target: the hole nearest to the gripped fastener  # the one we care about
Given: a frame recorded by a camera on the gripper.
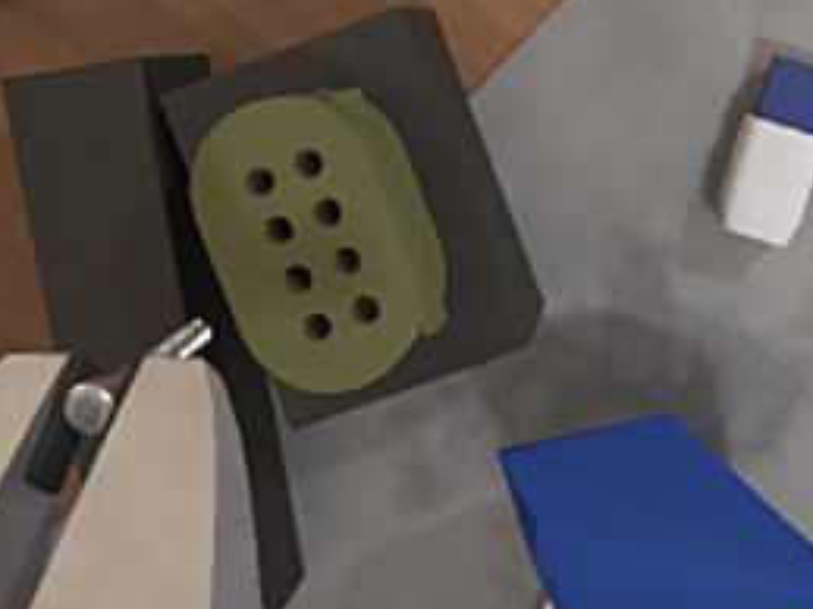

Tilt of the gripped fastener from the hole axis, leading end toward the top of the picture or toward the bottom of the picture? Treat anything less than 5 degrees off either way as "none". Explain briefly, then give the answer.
Leading end at (198, 333)
20 mm back along its center line: (120, 387)
If it were straight, that would be at (124, 382)
The difference has a component of 5.1 px toward the bottom of the picture
At about 7.75 px/mm, that's 5.1 / 7.75 = 0.7 mm
Its rear end leans asin(0.7 / 20) = 2° that way, so its leading end points toward the top of the picture
So: none
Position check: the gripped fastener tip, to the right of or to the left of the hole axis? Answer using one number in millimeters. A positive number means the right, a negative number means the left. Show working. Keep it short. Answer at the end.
Leading end at (198, 333), hole at (298, 279)
Gap along the axis ≈ 40.0 mm
Pushed straight in, it lands at (298, 266)
Its miss has a component of 0.4 px to the right
Scale that way ≈ 5.24 px/mm
Offset = 0.4 / 5.24 = 0.1 mm
So: 0.1
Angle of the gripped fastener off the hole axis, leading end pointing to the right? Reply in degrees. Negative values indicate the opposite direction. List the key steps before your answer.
Leading end at (198, 333)
20 mm back along its center line: (120, 387)
If it were straight, that would be at (124, 382)
The difference has a component of 4.3 px to the left
At about 7.82 px/mm, that's 4.3 / 7.82 = 0.5 mm
Its rear end leans asin(0.5 / 20) = 1° that way, so its leading end points to the right
So: 1
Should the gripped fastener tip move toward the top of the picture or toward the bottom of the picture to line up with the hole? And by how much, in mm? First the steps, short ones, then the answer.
Leading end at (198, 333), hole at (298, 279)
Gap along the axis ≈ 40.0 mm
Pushed straight in, it lands at (298, 266)
Its miss has a component of 12.9 px toward the top of the picture
Scale that way ≈ 5.21 px/mm
Offset = 12.9 / 5.21 = 2.5 mm
So: 2.5 mm down
